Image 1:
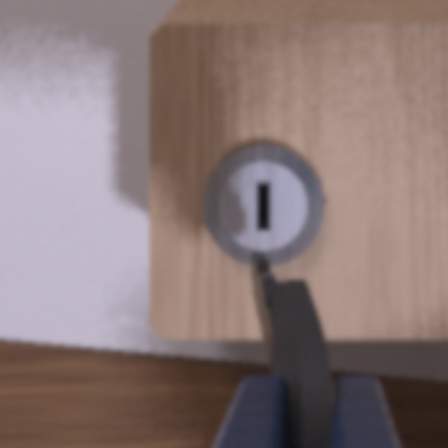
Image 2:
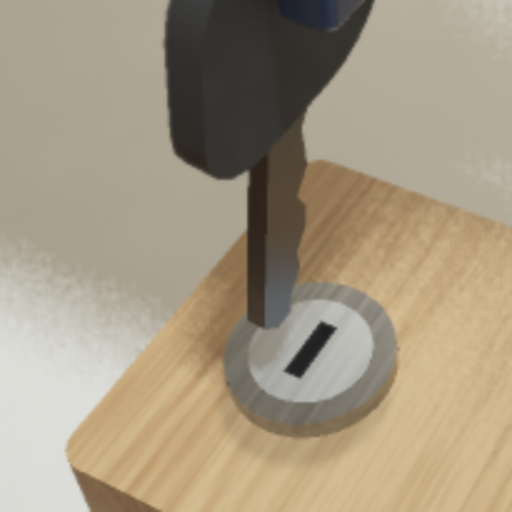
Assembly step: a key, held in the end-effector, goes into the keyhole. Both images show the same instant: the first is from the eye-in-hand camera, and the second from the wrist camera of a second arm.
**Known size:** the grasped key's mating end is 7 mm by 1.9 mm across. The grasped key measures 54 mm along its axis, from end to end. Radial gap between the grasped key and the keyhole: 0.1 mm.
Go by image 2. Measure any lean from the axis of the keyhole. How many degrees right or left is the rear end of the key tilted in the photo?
7° right.

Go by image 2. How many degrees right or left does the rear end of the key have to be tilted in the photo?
7° left.

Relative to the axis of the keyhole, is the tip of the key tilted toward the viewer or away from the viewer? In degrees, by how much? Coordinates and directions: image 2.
7° away

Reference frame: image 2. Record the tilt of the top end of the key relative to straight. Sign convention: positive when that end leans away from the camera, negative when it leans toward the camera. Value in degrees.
-7°

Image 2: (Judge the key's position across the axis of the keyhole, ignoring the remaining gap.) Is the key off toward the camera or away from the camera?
toward the camera

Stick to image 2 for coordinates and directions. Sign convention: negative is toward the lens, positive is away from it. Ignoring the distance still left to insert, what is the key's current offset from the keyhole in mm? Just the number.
-2.8

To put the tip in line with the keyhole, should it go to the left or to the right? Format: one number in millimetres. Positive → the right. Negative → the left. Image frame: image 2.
2.7

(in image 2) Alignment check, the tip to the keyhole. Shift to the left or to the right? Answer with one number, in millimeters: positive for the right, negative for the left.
2.7
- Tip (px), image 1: [257, 260]
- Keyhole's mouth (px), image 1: [263, 206]
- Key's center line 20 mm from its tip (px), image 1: [274, 325]
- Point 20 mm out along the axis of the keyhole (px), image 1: [253, 260]
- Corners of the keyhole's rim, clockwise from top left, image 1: [256, 181], [270, 181], [270, 230], [256, 230]
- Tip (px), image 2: [276, 315]
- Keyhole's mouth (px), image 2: [310, 349]
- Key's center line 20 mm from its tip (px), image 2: [280, 186]
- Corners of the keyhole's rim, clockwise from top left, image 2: [320, 320], [337, 327], [300, 379], [283, 371]
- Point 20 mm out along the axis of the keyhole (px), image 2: [287, 220]
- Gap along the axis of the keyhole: 10.2 mm
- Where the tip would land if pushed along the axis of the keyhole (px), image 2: [288, 377]
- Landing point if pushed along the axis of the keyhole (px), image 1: [262, 232]
